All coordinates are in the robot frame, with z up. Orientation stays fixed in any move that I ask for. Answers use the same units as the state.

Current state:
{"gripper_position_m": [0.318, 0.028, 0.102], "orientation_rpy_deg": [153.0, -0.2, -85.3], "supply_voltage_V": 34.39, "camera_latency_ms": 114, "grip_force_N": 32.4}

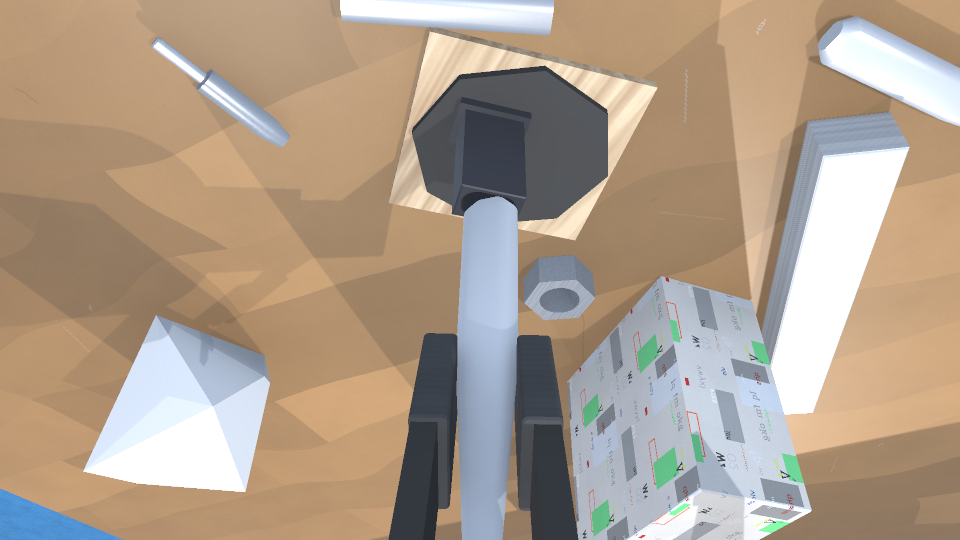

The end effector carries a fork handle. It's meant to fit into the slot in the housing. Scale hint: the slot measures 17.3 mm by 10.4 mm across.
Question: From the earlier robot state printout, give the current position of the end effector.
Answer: [0.318, 0.028, 0.102]

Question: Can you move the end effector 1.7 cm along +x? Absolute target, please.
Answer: [0.335, 0.028, 0.102]
